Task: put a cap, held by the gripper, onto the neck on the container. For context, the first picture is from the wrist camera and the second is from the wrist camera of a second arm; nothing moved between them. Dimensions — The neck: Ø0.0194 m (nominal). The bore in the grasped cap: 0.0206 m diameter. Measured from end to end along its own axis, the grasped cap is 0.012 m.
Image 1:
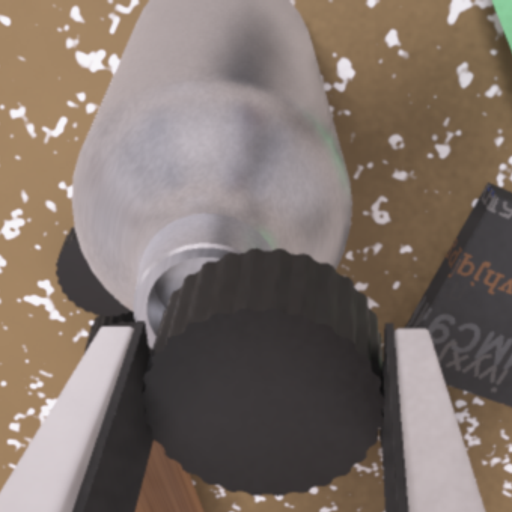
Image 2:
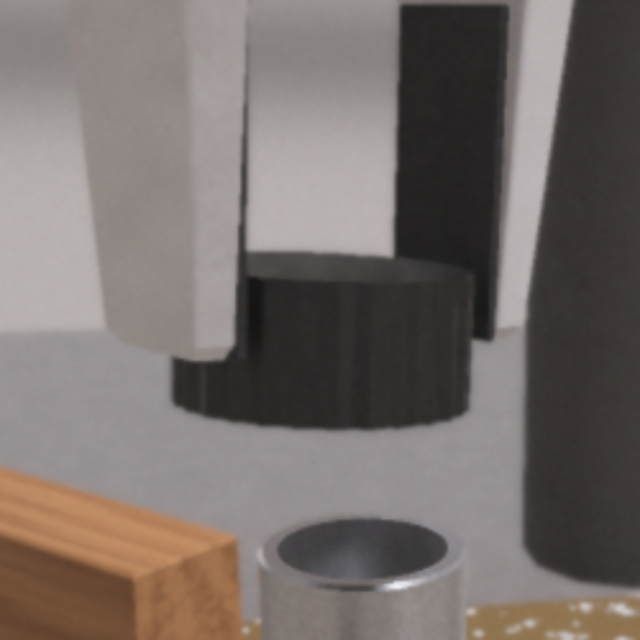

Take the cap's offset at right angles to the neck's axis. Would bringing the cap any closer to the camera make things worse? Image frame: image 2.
Yes
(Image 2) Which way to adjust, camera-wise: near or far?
Far.
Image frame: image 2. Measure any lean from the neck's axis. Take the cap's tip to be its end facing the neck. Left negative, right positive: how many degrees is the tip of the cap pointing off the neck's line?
-2°
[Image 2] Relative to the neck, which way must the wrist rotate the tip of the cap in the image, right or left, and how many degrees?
Right, 2 degrees
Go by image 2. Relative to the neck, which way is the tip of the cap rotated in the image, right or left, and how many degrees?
Left, 2 degrees
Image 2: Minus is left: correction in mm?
3.3 mm
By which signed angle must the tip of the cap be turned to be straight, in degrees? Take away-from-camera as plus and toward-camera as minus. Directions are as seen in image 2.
+6°
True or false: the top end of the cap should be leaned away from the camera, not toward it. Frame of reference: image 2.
False
